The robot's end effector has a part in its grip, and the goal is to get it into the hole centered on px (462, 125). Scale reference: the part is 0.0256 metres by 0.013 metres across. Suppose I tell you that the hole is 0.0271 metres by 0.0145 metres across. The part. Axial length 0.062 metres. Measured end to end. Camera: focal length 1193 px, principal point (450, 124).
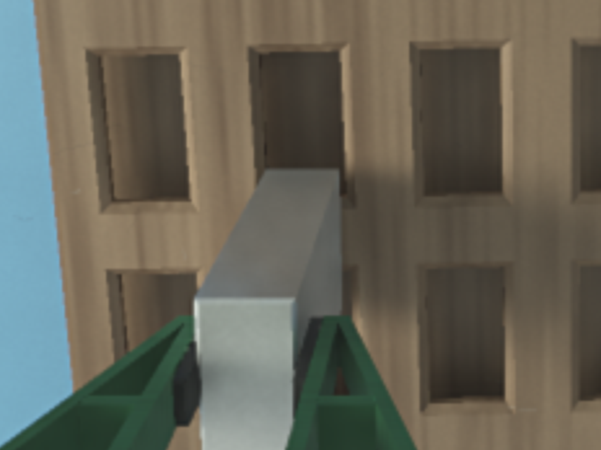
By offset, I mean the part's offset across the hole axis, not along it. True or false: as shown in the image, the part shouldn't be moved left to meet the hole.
True
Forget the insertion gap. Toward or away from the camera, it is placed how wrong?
Too far away from the camera
